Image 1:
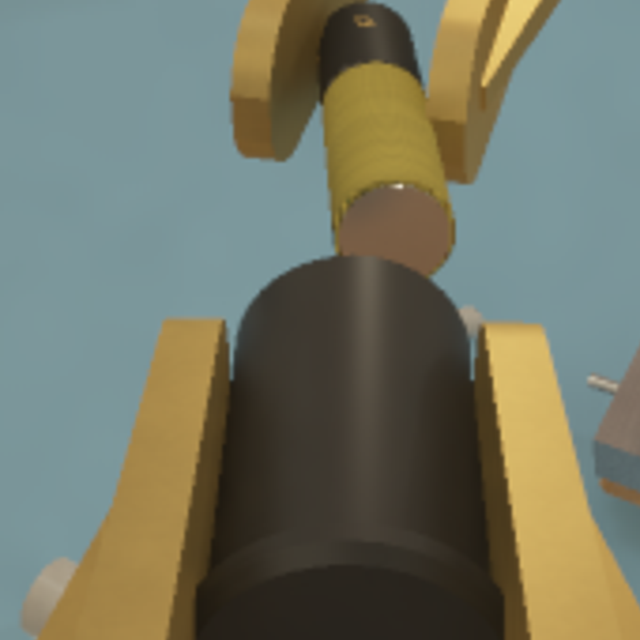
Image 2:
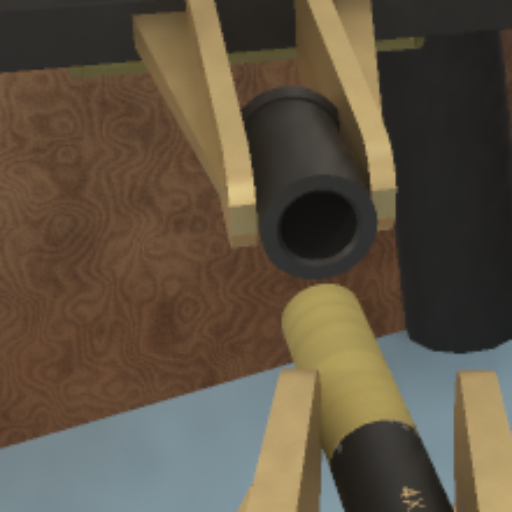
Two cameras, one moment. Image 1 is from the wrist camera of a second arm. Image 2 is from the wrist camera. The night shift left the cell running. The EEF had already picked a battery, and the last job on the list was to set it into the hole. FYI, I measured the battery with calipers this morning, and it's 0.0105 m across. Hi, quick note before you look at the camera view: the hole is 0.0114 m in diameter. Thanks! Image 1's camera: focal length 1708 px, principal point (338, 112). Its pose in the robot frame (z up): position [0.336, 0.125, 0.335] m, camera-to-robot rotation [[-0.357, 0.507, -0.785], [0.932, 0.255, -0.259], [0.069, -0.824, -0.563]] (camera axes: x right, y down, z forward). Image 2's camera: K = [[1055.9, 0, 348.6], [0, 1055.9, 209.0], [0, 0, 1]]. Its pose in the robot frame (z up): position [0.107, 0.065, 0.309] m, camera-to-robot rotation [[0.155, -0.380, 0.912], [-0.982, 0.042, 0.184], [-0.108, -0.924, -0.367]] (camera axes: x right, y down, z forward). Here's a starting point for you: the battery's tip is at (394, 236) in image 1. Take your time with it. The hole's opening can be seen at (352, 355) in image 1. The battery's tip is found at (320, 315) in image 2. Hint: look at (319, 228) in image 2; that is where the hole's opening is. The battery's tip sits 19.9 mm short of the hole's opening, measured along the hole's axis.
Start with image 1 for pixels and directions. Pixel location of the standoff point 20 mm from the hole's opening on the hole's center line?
(354, 216)

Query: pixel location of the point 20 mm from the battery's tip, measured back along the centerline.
(379, 138)

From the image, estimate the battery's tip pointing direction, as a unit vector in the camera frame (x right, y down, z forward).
[0.05, 0.40, -0.92]

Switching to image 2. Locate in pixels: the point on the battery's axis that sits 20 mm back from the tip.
(361, 418)

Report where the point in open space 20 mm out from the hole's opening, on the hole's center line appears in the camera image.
(346, 301)

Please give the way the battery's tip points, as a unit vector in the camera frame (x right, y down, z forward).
[-0.26, -0.50, 0.83]

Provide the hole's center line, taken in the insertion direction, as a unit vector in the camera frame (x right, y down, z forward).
[-0.20, -0.46, 0.87]

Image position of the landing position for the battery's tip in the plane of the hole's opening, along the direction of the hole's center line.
(296, 241)

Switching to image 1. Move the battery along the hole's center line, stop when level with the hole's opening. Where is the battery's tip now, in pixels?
(398, 376)

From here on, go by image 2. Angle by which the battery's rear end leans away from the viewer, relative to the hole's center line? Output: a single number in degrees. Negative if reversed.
4

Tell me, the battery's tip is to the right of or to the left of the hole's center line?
left

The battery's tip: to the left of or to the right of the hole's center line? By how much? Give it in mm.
3.8 mm left

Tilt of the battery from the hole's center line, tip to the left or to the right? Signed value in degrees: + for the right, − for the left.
-2

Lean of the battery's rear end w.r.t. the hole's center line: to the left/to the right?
right

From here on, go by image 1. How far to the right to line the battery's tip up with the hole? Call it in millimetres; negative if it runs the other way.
-3.4

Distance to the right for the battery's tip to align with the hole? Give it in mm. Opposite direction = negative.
-3.4

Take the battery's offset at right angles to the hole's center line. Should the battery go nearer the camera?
Yes
